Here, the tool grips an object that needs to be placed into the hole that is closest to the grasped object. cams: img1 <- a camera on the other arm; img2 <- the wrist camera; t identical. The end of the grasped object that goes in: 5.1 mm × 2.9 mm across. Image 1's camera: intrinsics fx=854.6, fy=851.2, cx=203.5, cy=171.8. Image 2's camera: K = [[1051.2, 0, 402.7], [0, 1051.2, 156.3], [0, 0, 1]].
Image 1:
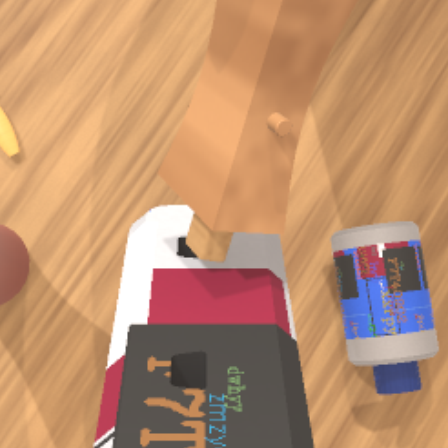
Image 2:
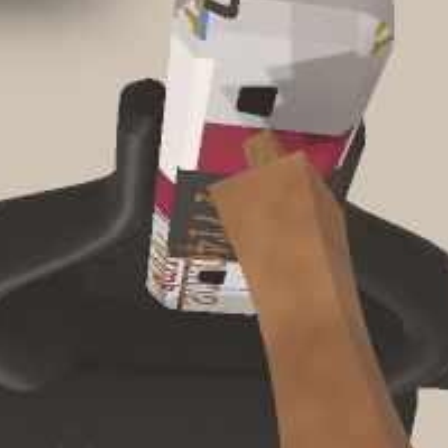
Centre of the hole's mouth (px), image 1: (191, 246)
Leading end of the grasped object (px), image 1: (203, 251)
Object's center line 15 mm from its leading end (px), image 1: (242, 123)
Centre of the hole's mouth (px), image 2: (256, 100)
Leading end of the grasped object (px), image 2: (263, 145)
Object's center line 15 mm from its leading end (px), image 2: (305, 291)
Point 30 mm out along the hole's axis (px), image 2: (237, 444)
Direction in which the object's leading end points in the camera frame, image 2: [-0.30, -0.83, 0.46]
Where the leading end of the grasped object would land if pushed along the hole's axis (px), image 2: (264, 126)
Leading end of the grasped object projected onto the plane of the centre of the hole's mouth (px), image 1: (203, 266)
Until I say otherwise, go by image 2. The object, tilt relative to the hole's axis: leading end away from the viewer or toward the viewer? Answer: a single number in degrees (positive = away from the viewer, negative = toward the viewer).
4
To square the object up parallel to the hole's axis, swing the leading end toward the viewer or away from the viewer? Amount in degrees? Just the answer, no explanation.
4° toward
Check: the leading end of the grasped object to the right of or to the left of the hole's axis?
Right
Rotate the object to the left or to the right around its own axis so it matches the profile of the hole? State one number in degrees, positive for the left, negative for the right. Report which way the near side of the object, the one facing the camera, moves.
-26
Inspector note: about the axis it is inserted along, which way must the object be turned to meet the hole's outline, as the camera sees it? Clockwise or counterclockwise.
clockwise
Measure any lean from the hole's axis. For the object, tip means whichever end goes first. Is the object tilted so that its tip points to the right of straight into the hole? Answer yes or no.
no
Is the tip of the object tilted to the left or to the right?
The tip is tilted to the left.
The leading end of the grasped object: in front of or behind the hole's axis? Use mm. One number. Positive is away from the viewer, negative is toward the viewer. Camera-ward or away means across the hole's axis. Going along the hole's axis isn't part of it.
4.6
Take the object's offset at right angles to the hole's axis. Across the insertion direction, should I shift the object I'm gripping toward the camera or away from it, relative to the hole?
I should shift it toward the camera.
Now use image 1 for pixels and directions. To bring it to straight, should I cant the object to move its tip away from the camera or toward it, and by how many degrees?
Tip away from the camera, 6°
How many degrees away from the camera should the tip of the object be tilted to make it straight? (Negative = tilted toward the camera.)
6°
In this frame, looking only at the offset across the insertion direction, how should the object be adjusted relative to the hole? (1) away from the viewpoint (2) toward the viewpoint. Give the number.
1
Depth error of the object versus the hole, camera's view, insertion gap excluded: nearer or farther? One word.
nearer
